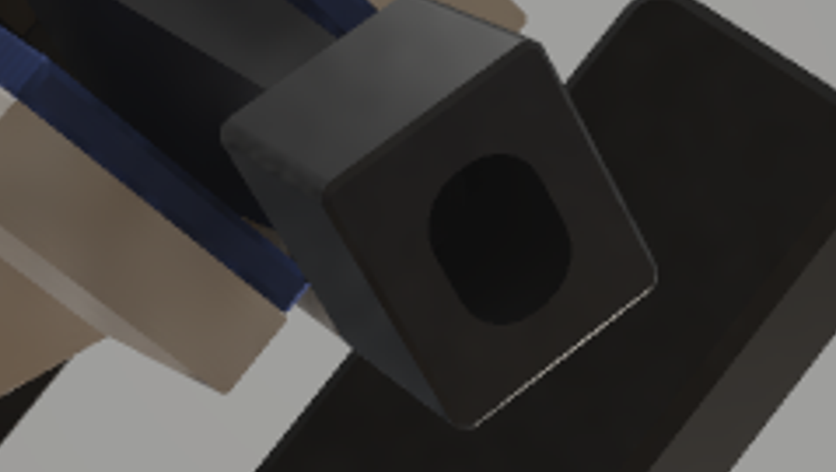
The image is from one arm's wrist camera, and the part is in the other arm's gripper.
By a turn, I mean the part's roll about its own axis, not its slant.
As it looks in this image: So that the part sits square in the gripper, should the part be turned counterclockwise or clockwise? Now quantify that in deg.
17 deg counterclockwise
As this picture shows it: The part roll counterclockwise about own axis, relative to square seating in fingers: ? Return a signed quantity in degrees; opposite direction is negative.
-17
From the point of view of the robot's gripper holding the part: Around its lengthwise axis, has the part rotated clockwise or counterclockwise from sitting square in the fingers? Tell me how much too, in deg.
17 deg counterclockwise
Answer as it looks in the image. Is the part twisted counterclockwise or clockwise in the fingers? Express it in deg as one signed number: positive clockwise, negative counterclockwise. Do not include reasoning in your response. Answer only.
17
